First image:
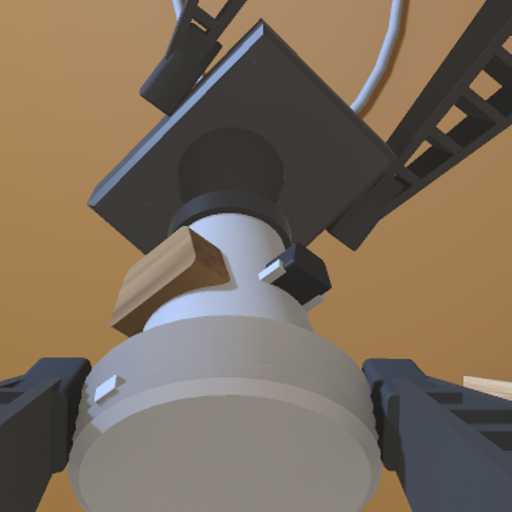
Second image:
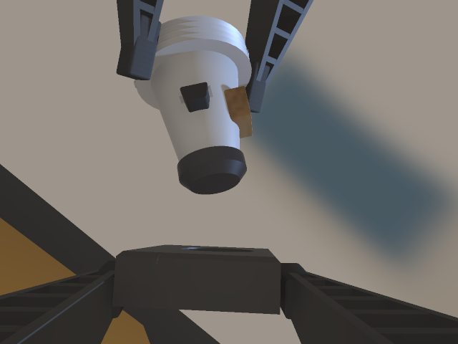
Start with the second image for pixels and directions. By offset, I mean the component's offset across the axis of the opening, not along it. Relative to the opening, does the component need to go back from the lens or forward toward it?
Forward toward the lens, 2.6 mm.
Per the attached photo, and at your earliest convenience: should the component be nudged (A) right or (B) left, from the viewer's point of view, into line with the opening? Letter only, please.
A
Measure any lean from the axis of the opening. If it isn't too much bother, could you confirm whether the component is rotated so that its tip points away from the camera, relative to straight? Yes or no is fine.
No
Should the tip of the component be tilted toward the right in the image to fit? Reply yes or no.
no
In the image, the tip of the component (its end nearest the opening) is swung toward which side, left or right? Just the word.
right
